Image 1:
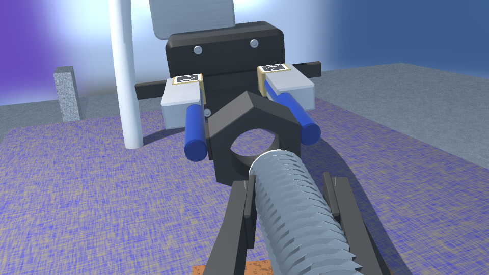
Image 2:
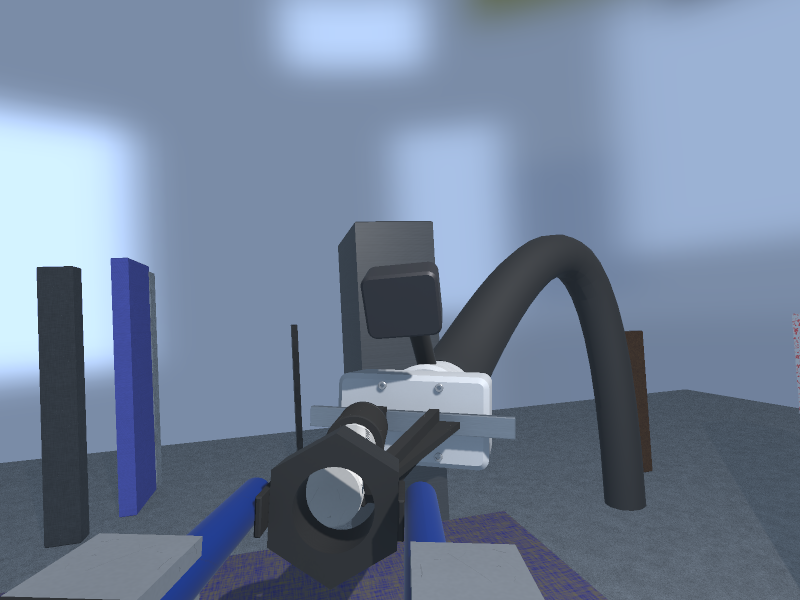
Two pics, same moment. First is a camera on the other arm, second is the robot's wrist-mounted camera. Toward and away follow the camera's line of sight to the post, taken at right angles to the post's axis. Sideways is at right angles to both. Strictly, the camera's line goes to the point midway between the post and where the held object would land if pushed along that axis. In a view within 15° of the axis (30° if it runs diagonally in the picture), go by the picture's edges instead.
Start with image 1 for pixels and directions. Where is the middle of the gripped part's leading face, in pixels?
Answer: (257, 154)
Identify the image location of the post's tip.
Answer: (275, 174)
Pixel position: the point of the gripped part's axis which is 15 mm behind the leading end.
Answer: (251, 136)
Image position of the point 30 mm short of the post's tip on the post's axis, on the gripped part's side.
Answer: (260, 139)
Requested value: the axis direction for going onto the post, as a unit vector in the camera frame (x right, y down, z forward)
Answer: [0.13, 0.40, -0.91]
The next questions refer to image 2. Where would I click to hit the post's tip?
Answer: (330, 495)
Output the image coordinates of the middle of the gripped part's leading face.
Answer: (342, 491)
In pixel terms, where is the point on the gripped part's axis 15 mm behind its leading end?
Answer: (334, 507)
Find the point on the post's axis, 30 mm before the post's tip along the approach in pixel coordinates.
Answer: (310, 536)
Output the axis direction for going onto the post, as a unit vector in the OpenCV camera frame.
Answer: [0.01, 0.08, 1.00]
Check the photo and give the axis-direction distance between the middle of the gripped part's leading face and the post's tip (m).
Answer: 0.0087 m
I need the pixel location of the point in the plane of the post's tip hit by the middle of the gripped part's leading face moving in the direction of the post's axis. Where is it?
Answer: (345, 482)
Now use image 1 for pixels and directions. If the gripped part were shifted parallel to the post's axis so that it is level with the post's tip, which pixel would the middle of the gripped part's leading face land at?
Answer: (261, 165)
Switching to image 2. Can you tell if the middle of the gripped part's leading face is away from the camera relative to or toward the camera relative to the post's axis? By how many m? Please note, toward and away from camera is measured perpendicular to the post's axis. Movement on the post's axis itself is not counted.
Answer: toward, 0.0055 m
